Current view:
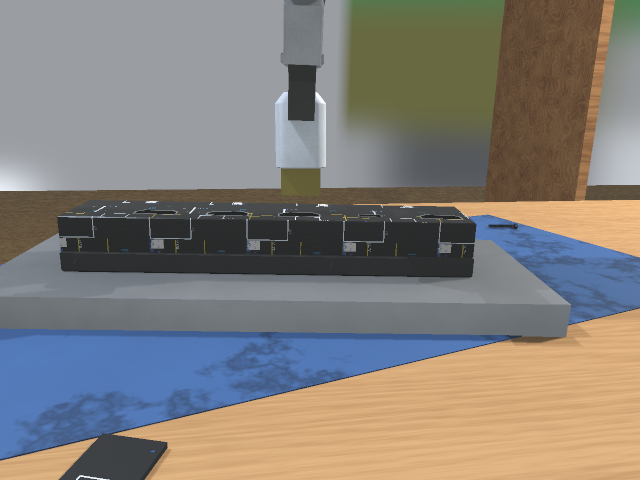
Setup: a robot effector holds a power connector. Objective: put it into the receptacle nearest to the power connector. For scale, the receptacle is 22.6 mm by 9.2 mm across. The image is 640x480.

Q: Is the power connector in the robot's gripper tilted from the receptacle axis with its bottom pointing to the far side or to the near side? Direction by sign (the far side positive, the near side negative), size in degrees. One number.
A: -1
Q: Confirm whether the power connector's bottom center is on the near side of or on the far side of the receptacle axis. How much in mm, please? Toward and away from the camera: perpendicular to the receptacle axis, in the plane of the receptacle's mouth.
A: Unclear from this view: probably between 2.0 mm to the near side and 10.0 mm to the far side. A closer look or another angle would help.
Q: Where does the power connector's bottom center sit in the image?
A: x=301, y=194
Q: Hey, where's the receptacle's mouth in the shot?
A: x=299, y=214
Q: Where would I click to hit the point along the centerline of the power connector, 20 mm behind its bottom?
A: x=300, y=159
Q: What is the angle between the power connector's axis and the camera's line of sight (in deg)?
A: 81
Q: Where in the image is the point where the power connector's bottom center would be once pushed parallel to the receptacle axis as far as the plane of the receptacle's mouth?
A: x=300, y=214
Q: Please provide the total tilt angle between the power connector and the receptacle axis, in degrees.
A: 2
